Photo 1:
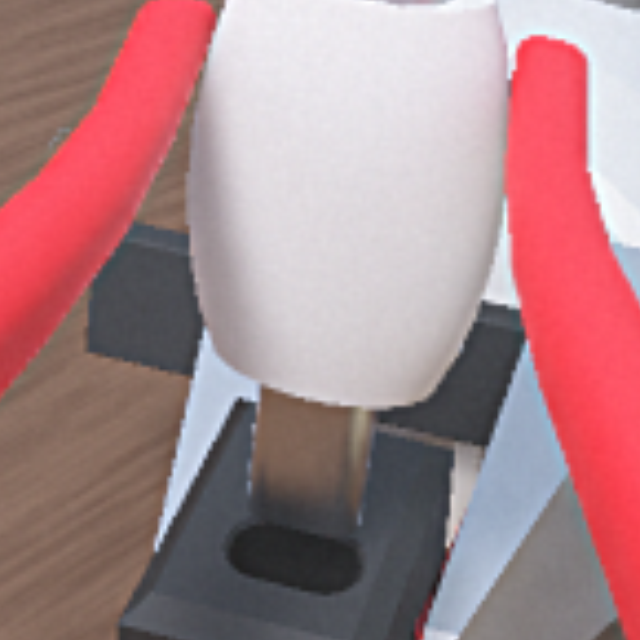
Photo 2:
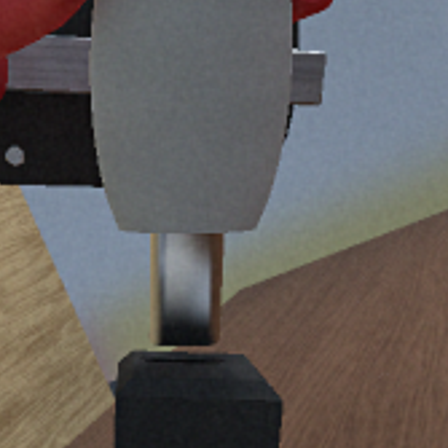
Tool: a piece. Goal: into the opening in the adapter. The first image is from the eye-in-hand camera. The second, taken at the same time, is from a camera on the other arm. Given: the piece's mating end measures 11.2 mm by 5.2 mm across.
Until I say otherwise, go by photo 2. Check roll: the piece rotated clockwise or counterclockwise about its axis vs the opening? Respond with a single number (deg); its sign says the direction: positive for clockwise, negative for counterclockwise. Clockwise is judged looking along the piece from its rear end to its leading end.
-2
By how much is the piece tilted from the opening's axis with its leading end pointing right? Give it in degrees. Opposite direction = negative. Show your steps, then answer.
Leading end at [184, 341]
30 mm back along its center line: [189, 134]
If it were straight, that would be at [195, 134]
The difference has a component of 5.7 px left
At about 6.9 px/mm, that's 5.7 / 6.9 = 0.8 mm
Its rear end leans asin(0.8 / 30) = 2° that way, so its leading end points right
Answer: 2
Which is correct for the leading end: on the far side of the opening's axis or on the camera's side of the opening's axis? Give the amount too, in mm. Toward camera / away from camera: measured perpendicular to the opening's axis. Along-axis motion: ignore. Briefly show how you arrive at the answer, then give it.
Photo 2: leading end at [184, 341], opening at [182, 359]
Photo 1: leading end at [303, 512], opening at [295, 554]
Let g be the gap along the axis, d the offset away from photo 2's camera, and s the offset to the right in photo 2
s ≈ 0.2 mm
In photo 2 it looks 2.7 mm out along the axis: 0.99 g + 0.15 d = 2.7
In photo 1 it looks 3.8 mm out along the axis: 0.67 g - 0.69 d + 0.27 s = 3.8
Solving: g = 3.1 mm, d = -2.4 mm
Answer: Camera's side, 2.4 mm
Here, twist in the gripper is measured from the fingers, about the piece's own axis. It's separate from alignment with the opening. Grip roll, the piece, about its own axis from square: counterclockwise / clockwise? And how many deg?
Clockwise, 8°
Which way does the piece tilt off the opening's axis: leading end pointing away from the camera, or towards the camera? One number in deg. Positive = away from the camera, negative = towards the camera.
7
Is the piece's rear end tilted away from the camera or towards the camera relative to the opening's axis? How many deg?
Towards, 7°
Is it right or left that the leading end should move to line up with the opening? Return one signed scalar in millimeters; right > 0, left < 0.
-0.2
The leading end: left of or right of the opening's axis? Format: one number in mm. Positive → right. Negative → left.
0.2
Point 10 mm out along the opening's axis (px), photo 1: [298, 477]
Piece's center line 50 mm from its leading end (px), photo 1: [364, 42]
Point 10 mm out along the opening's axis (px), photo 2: [185, 295]
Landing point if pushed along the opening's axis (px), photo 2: [183, 361]
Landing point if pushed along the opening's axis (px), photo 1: [302, 535]
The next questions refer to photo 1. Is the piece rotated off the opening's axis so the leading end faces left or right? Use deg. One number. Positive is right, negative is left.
-4
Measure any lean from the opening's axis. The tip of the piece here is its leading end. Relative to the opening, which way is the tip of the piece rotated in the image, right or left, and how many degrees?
Left, 4 degrees
